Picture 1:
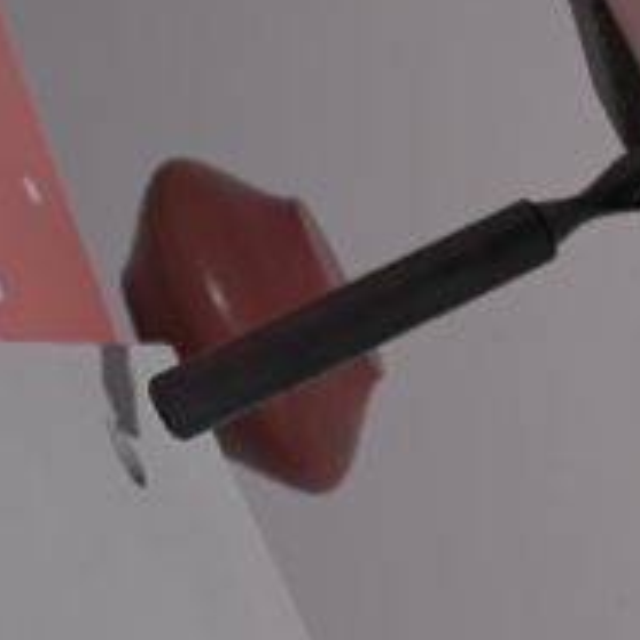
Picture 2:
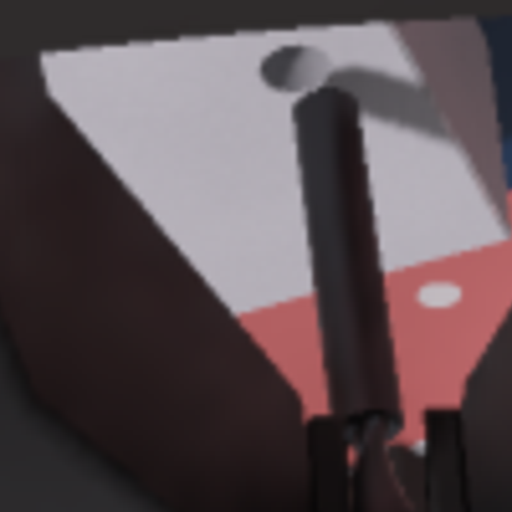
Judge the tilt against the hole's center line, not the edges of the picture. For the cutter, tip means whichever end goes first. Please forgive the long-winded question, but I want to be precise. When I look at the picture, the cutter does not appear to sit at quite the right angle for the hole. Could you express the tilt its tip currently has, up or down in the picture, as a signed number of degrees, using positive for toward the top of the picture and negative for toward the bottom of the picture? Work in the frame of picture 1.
-1.7°

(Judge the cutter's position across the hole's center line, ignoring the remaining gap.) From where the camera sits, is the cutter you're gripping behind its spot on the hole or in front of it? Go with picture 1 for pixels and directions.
Behind

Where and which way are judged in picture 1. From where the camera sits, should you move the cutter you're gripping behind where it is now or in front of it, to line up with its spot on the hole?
In front

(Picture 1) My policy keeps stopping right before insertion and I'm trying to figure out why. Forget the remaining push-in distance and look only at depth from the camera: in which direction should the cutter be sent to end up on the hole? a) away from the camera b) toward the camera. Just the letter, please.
b

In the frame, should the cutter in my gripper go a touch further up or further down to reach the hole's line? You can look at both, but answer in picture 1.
down

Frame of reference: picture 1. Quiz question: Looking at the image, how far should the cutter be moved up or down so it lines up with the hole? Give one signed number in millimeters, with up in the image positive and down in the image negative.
-1.4 mm

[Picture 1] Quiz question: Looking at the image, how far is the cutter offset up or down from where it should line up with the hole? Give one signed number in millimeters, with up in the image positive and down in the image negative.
+1.4 mm

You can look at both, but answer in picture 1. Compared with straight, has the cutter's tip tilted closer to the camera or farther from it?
Closer to the camera.

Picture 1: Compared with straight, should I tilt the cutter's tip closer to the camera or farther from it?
Farther from the camera.
